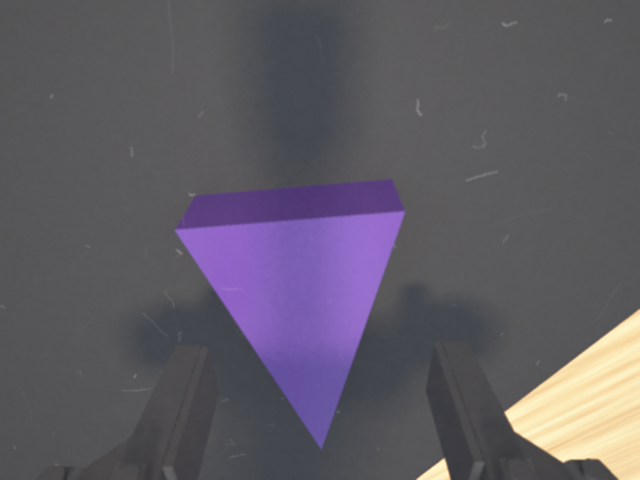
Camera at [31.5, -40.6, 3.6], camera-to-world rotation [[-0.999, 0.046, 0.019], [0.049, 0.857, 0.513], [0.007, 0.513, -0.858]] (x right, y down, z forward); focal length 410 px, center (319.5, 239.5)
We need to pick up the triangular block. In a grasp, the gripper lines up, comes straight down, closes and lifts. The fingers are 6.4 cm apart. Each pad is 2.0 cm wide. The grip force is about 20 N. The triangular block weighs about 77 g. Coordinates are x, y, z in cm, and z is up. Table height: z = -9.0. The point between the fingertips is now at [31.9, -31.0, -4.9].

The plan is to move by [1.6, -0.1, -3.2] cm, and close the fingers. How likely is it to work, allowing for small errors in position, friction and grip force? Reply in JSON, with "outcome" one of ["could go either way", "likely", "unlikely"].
{"outcome": "could go either way"}
